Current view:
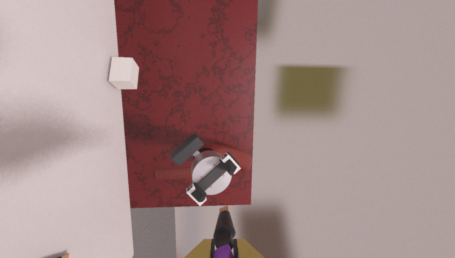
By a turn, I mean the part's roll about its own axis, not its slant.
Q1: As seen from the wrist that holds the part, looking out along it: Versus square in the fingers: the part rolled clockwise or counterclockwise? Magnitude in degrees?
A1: 22 degrees counterclockwise
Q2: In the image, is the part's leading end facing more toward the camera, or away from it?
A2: away
